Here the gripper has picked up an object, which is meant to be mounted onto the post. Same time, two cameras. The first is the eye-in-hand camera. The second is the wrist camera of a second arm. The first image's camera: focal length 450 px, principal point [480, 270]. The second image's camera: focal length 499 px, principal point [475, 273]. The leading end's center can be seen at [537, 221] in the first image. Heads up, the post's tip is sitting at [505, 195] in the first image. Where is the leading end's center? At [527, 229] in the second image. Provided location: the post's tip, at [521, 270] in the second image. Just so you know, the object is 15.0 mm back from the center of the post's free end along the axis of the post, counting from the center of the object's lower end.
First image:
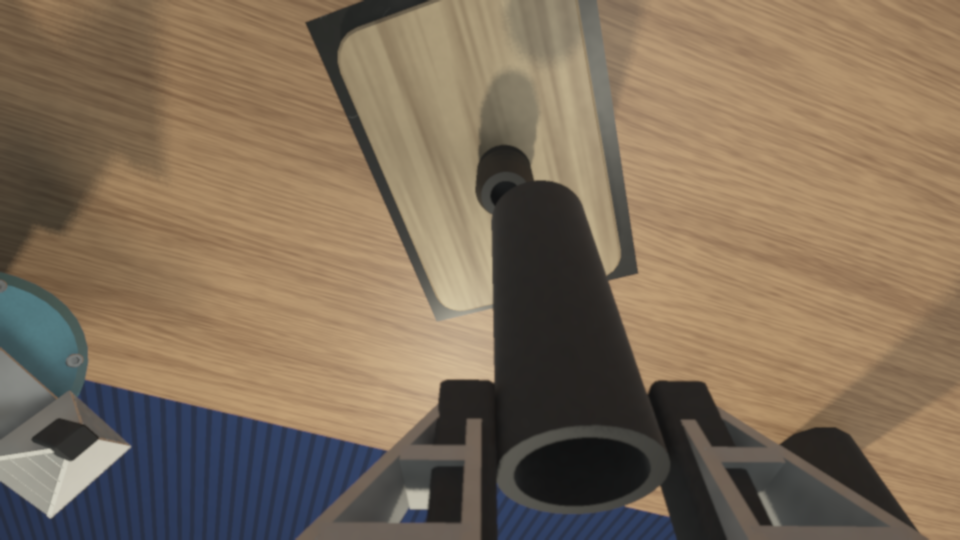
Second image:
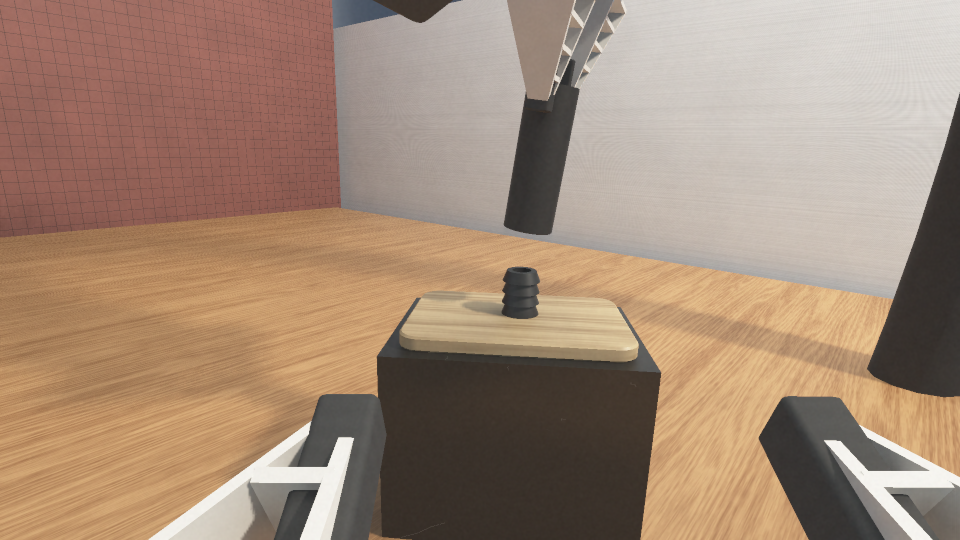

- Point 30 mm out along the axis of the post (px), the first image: [510, 258]
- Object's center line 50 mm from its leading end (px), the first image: [577, 453]
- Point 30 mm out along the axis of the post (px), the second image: [525, 191]
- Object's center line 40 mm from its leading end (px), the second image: [546, 122]
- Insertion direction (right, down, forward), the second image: [-0.02, 0.97, 0.25]
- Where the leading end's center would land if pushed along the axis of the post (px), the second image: [525, 266]
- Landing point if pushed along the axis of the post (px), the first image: [531, 194]
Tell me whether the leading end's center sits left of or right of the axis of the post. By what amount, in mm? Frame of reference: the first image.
Right, 6.0 mm
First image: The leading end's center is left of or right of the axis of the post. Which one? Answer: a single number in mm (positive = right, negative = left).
6.0
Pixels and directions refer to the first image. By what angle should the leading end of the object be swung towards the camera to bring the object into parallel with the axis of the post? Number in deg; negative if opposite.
-7
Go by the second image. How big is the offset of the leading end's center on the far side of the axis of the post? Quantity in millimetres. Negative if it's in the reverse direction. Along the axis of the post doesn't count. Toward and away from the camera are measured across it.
5.9
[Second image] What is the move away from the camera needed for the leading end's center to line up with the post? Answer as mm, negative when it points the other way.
-5.9
